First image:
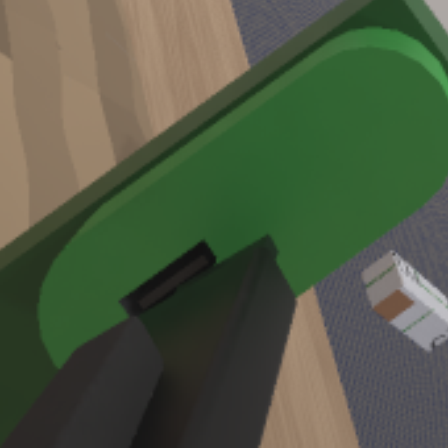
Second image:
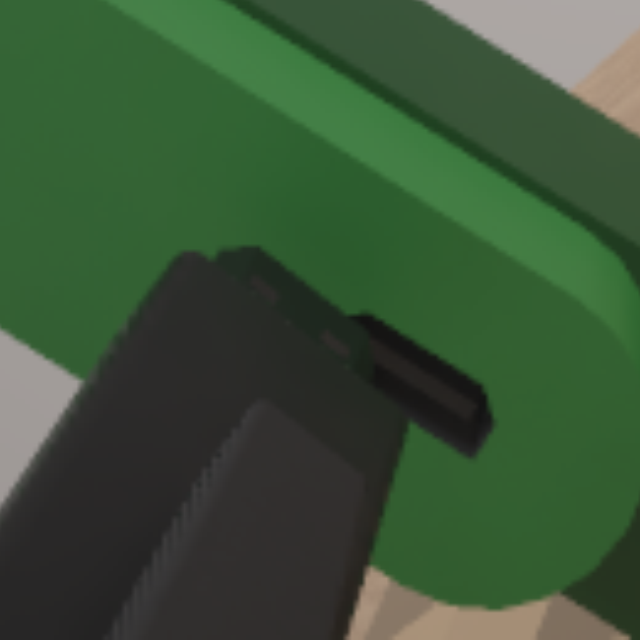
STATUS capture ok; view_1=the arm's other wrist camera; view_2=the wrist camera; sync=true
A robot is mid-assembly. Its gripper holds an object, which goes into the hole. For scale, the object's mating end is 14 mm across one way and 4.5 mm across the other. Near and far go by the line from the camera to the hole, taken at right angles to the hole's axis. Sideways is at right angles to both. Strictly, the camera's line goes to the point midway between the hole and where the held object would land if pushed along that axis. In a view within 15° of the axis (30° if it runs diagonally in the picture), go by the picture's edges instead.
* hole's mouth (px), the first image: (171, 285)
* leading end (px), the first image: (232, 273)
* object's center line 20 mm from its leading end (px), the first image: (193, 366)
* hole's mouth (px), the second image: (407, 378)
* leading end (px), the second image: (295, 312)
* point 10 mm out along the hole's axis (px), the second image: (383, 458)
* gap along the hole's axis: 4.8 mm
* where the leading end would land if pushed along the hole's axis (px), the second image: (310, 279)
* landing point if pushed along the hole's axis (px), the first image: (239, 256)

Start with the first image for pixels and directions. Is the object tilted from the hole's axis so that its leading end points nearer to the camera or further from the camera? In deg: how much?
0°

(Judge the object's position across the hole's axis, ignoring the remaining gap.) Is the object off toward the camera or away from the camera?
toward the camera

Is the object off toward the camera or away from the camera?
toward the camera

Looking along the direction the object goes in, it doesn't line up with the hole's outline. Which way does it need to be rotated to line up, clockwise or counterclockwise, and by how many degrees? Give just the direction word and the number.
counterclockwise 6

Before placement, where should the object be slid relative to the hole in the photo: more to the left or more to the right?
It should be slid more to the left.

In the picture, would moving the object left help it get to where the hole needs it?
Yes
